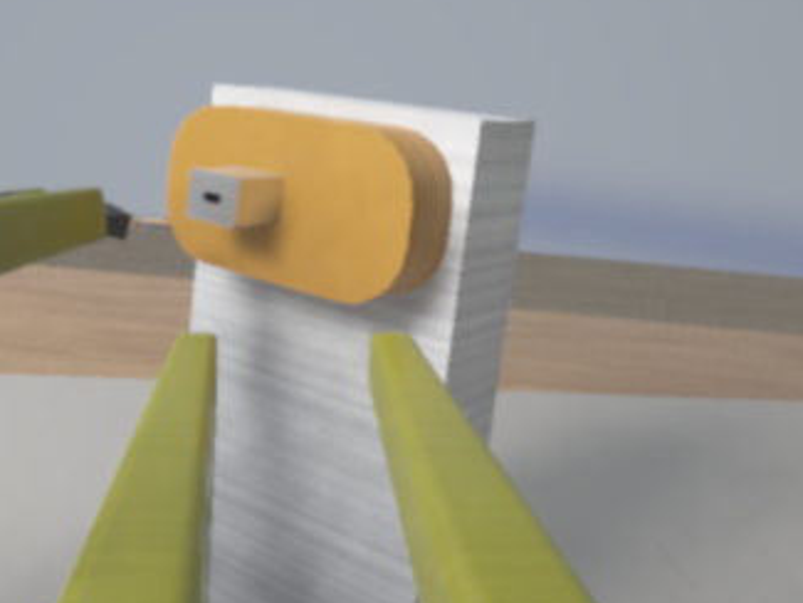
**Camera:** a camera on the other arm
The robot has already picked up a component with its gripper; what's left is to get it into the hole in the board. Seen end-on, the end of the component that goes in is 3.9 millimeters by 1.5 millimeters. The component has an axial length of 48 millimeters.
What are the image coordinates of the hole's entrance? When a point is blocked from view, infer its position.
[212, 197]
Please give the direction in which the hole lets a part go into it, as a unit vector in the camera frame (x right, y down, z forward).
[0.64, -0.04, 0.77]
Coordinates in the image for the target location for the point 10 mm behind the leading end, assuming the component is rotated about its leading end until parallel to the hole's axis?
[123, 228]
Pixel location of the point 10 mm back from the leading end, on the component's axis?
[121, 221]
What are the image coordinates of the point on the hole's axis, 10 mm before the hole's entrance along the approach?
[170, 200]
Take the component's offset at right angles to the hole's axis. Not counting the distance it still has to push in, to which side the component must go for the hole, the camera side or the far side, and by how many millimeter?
To the camera side, 10.1 mm.
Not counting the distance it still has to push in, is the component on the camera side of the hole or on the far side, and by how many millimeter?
On the far side, 10.1 mm.
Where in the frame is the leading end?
[166, 224]
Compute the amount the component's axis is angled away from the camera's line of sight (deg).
47°
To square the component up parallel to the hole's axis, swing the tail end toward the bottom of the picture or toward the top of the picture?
down
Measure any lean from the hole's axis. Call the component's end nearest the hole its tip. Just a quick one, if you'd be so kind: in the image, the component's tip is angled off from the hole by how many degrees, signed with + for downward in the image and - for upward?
+7°
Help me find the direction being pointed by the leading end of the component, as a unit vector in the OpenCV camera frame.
[0.68, 0.07, 0.73]
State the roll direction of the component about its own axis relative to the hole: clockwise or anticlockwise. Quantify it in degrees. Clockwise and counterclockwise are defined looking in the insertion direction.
Can't tell exactly from this view: somewhere between 20° clockwise and 14° anticlockwise. A closer look or another angle would help.
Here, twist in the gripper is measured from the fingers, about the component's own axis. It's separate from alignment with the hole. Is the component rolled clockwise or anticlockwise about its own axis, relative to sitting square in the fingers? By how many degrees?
Can't tell exactly from this view: probably between 36° clockwise and 3° clockwise. I'd look again from closer, or from another side.
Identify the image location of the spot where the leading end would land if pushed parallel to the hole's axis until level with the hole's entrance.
[170, 224]
